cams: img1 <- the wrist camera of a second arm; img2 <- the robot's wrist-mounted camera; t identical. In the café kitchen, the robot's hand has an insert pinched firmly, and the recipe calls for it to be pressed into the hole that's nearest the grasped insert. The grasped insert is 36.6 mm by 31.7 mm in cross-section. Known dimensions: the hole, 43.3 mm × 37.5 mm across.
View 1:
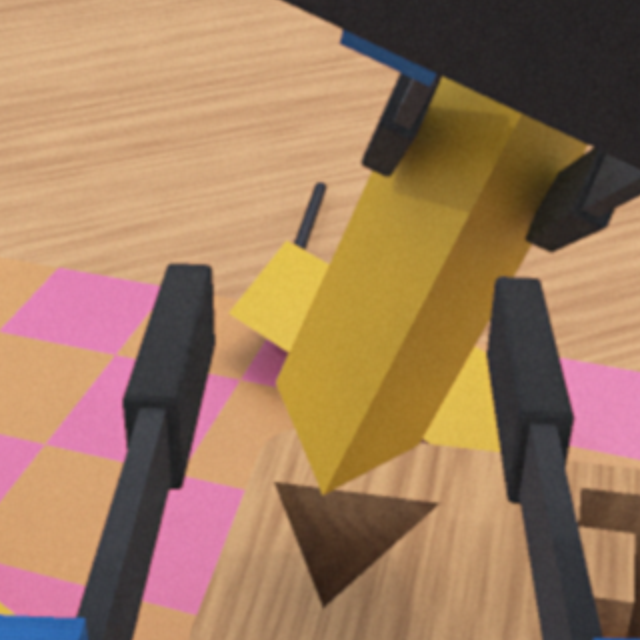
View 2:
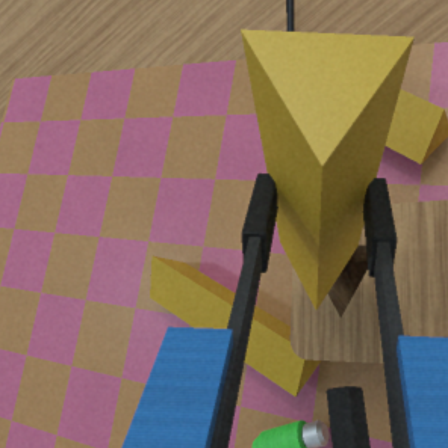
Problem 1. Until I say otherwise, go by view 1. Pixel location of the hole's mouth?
[345, 528]
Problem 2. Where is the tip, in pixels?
[339, 439]
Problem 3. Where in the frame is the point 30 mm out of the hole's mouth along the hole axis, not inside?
[341, 438]
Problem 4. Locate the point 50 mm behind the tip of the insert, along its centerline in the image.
[432, 258]
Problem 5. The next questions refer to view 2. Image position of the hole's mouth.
[341, 269]
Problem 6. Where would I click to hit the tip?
[318, 265]
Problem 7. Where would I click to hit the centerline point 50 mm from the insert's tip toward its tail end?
[319, 226]
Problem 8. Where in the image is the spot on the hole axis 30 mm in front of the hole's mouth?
[319, 261]
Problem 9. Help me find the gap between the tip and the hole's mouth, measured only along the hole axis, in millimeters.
31.5 mm
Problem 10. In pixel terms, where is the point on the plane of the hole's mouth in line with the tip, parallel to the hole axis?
[341, 273]
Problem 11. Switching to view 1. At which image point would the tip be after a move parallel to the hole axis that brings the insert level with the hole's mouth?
[344, 534]
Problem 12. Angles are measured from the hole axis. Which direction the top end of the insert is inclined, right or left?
It is inclined to the right.
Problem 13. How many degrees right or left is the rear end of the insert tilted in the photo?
24.3° right.
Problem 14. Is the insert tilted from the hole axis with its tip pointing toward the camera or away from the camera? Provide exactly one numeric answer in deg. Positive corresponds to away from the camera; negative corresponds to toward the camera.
-4.1
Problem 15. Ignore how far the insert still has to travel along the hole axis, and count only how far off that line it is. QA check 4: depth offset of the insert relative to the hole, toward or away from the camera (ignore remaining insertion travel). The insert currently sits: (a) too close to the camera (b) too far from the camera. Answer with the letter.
a
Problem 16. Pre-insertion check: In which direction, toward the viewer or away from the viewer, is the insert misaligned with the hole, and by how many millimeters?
Toward the viewer, 1.8 mm
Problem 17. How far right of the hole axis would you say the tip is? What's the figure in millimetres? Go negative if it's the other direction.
-0.4
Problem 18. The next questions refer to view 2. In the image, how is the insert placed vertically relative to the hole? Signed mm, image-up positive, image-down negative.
-1.7 mm
